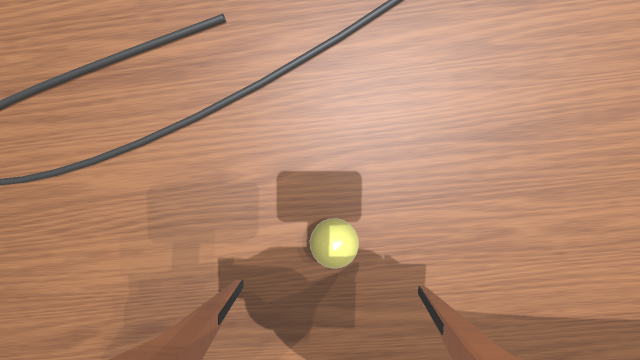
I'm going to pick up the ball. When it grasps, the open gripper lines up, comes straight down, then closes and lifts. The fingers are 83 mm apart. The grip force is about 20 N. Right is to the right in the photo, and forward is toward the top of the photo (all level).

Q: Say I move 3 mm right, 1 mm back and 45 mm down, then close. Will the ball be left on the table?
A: Yes

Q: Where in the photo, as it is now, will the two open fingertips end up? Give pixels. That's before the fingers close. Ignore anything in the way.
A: (269, 251) and (401, 255)

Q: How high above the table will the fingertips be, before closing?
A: 31 mm
